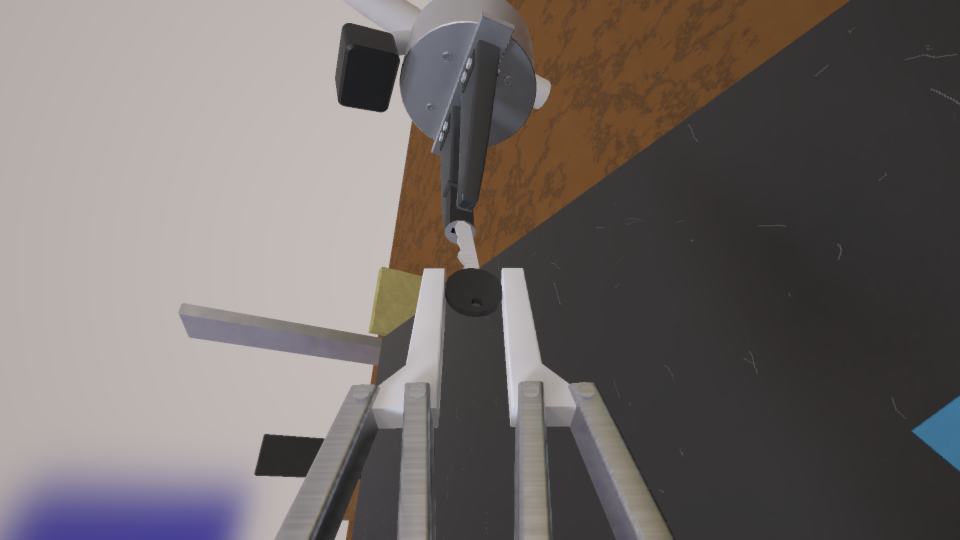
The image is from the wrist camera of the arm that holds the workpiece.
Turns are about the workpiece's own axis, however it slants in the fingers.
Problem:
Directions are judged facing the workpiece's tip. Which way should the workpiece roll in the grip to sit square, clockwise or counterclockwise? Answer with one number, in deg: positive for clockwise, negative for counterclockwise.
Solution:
7

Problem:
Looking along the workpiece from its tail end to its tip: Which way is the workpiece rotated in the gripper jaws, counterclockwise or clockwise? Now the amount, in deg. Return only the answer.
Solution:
7° clockwise

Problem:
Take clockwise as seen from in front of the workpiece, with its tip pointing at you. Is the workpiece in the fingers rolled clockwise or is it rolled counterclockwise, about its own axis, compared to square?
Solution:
Counterclockwise

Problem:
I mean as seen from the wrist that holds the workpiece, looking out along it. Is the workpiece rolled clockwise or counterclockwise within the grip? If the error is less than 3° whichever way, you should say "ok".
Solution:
Clockwise
